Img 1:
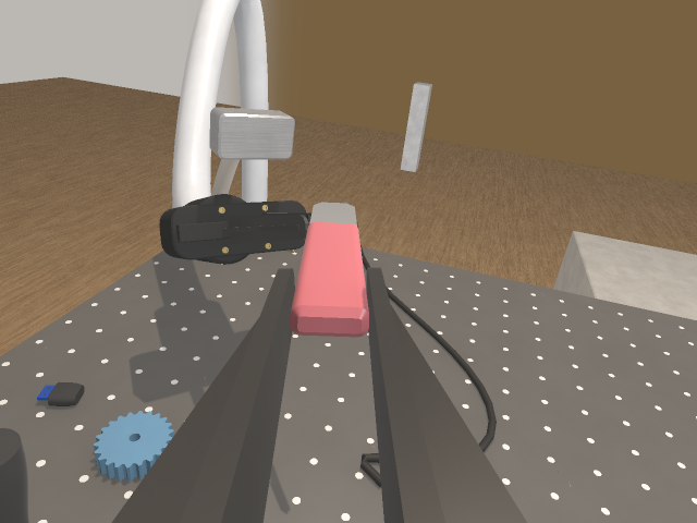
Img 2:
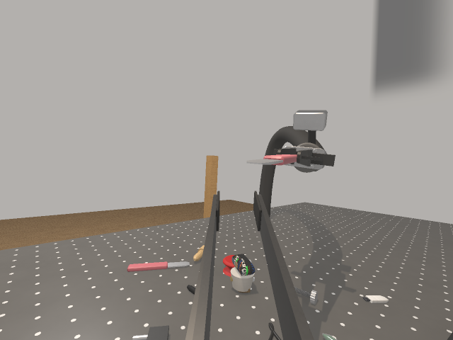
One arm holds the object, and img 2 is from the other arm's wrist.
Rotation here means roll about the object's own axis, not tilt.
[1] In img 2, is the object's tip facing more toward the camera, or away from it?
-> Toward
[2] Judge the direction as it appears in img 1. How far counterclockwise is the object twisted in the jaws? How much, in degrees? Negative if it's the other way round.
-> -3
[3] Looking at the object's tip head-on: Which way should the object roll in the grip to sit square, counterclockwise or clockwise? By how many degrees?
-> Clockwise, 3°
